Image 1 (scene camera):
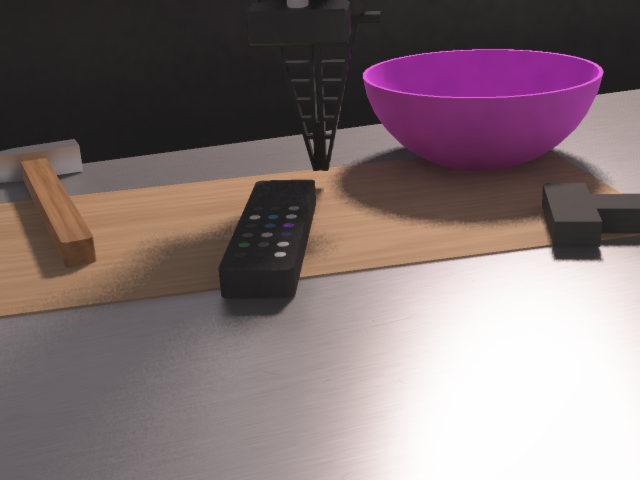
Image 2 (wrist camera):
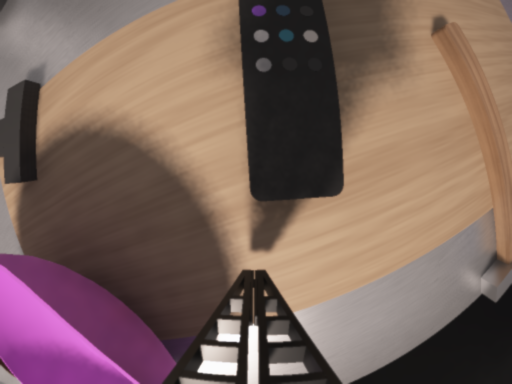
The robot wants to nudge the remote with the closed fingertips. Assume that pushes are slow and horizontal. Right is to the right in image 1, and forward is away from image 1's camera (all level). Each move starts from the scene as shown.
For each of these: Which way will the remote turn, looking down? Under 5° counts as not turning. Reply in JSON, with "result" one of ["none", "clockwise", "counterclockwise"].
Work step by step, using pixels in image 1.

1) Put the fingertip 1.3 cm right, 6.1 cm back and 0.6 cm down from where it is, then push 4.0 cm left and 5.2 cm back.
Center of mass: (273, 231)
Path: (339, 202) to (280, 231)
Looking along the push, its line passes 0.1 cm right of the center of mass.
The fingertip meets that side 57° from head-on, so it slides along it, and the force ends up right of the center of mass.
That turns it counterclockwise.
Answer: {"result": "counterclockwise"}

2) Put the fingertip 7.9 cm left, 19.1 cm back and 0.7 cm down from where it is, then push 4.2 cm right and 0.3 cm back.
Center of mass: (273, 231)
Path: (186, 284) to (258, 283)
Looking along the push, its line passes 7.5 cm right of the center of mass.
Pushing on the right turns it counterclockwise.
Answer: {"result": "counterclockwise"}

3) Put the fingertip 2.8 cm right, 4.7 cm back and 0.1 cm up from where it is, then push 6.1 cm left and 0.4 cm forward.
Center of mass: (273, 231)
Path: (360, 186) to (276, 188)
Looking along the push, its line passes 7.7 cm right of the center of mass.
Pushing on the right turns it counterclockwise.
Answer: {"result": "counterclockwise"}
